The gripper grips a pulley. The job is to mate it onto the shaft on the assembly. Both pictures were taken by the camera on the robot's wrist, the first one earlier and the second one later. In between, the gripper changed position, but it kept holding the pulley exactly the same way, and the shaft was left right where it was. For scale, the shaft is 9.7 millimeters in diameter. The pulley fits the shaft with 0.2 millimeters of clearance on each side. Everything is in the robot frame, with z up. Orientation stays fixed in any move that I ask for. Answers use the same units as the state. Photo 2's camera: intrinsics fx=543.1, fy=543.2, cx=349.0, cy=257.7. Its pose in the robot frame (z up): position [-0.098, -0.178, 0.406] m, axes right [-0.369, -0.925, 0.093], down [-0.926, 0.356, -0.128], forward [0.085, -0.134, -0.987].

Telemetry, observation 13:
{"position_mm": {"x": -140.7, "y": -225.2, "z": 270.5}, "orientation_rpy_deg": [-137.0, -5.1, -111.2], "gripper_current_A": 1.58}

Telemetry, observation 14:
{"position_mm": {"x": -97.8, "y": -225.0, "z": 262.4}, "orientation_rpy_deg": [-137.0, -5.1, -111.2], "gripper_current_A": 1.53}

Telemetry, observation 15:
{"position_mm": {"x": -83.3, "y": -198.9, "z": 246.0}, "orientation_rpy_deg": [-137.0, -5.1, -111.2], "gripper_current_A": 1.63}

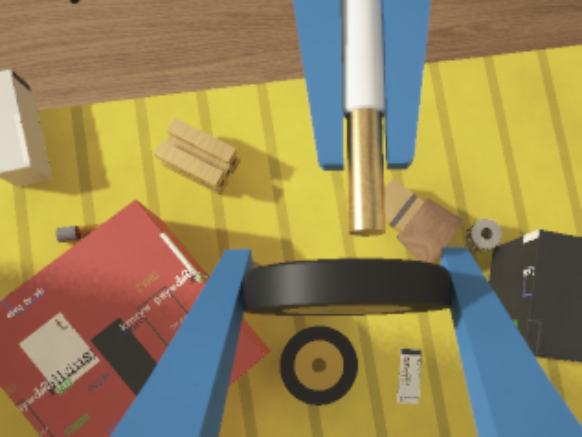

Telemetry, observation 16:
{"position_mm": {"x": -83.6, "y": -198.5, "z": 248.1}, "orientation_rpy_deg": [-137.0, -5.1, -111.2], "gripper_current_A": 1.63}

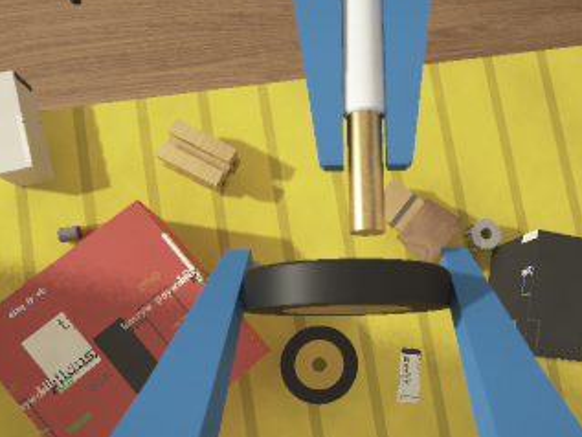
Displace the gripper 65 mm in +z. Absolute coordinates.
{"x": -83.6, "y": -198.5, "z": 313.1}
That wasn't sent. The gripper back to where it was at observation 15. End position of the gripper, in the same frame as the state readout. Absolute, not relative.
{"x": -83.3, "y": -198.9, "z": 246.0}
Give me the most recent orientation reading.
[-137.0, -5.1, -111.2]
